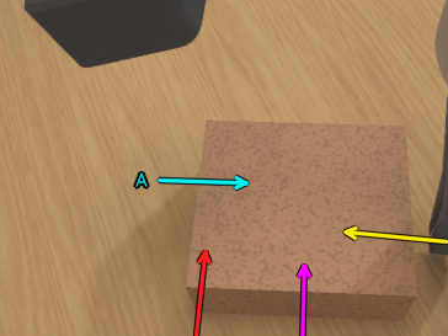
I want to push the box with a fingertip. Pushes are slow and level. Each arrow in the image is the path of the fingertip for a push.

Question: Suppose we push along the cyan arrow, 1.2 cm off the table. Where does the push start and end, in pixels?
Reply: From (159, 180) to (246, 183)

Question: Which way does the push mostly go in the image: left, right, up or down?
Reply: right

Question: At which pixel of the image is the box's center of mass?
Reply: (302, 218)

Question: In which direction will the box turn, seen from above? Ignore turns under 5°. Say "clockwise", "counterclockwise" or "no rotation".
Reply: clockwise
